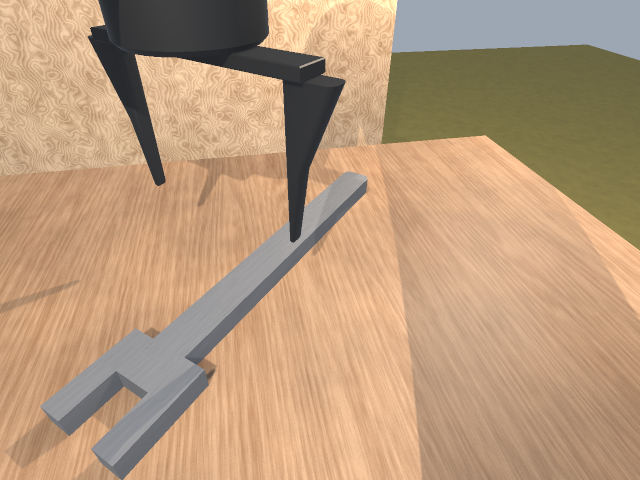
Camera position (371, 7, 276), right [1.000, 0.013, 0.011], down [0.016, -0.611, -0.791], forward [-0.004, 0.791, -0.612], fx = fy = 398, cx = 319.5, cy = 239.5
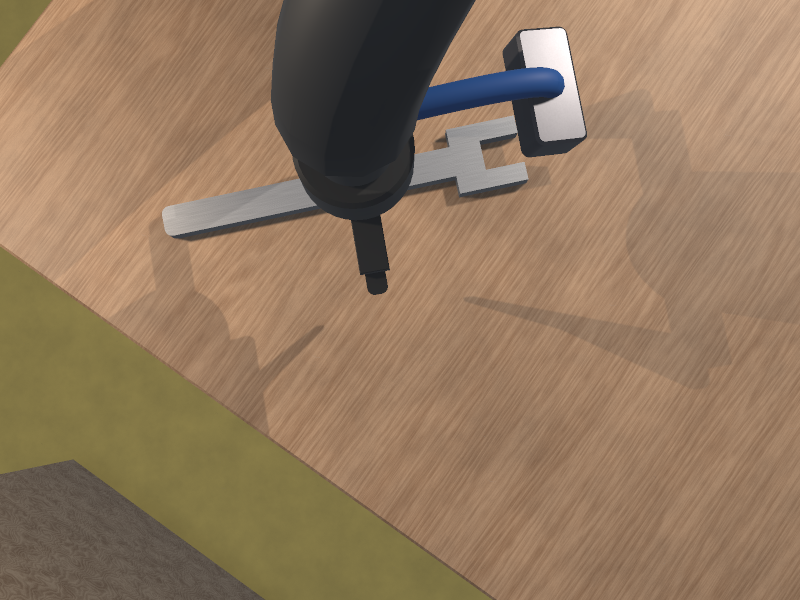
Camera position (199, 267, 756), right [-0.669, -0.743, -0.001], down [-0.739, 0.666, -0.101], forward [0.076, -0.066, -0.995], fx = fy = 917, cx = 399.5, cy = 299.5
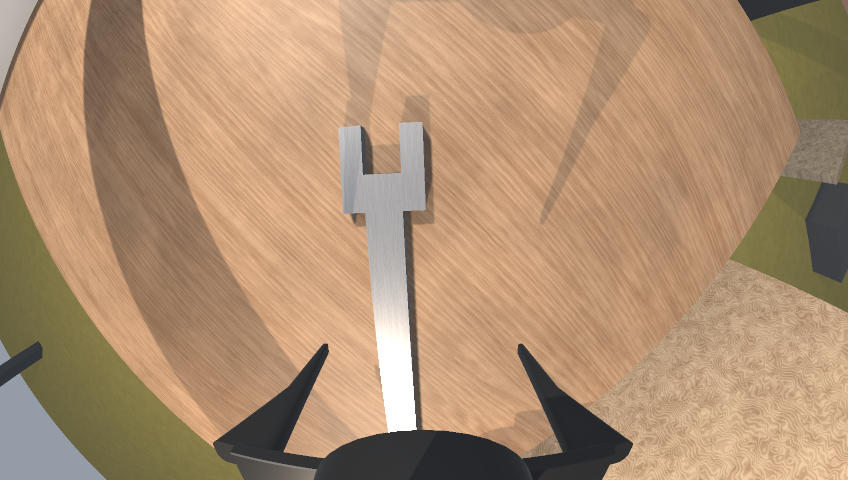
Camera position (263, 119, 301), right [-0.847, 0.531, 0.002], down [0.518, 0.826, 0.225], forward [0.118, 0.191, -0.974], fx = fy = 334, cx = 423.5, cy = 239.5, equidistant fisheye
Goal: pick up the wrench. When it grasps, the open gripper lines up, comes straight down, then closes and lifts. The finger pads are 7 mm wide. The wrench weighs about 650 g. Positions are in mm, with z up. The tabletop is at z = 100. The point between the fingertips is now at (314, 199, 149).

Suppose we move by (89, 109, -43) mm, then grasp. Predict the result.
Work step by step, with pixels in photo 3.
Open fingertips: (343, 454) and (462, 457)
Their height above the table: 7 mm
Way in: clear.
The fingers overlap it by 6 mm from their tips.
Width at the pads: 21 mm
Once gripped, the pads press on it head-on.
Weight: about 650 g
Center of mass: (392, 316), 140 mm horizontally from the middle of where it's gripped
That's more twist than the pads can resist.
Answer: It swings in the fingers, since they grip too far from its center of mass.

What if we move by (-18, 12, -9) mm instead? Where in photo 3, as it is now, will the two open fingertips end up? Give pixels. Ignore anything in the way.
(369, 342) and (548, 338)

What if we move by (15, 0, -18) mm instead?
(317, 342) and (488, 345)
